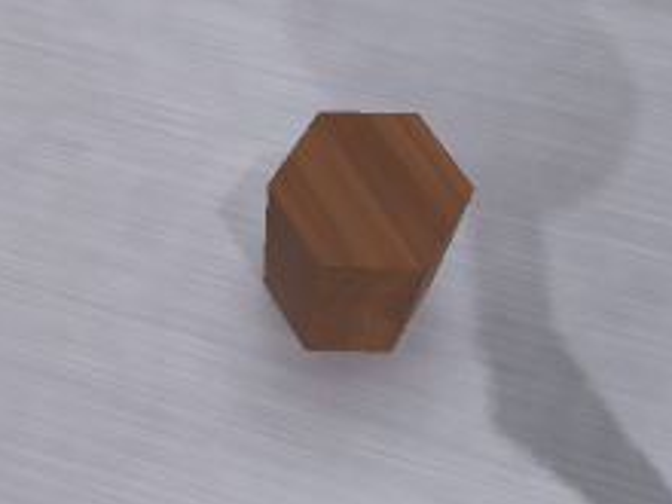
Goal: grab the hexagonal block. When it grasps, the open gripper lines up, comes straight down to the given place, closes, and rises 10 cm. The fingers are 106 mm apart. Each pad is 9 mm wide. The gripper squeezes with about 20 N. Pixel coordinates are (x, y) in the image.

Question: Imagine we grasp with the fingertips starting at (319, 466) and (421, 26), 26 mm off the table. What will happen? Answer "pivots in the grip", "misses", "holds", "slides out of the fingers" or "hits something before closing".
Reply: holds
